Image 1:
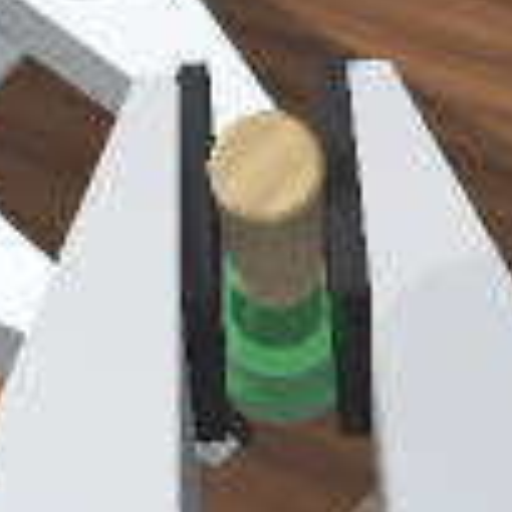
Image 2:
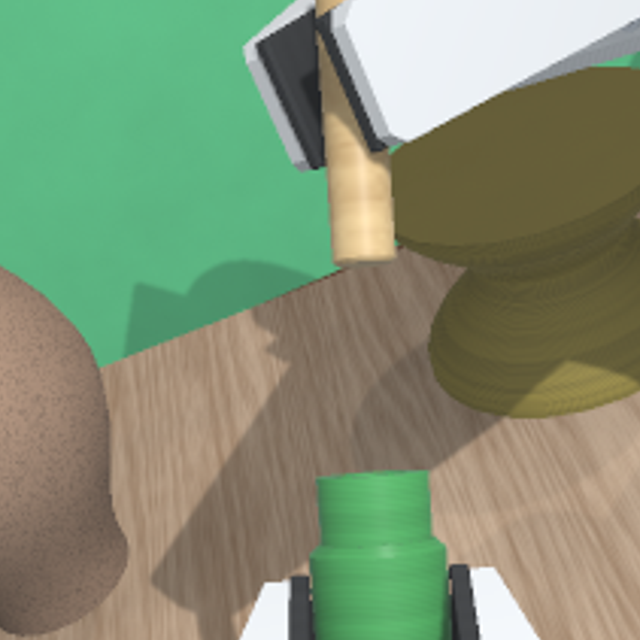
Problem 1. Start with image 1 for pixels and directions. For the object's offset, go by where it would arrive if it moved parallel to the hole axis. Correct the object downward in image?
No
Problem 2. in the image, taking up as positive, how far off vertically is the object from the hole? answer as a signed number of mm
-1.2 mm
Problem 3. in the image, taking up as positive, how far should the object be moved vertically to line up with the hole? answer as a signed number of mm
+1.2 mm
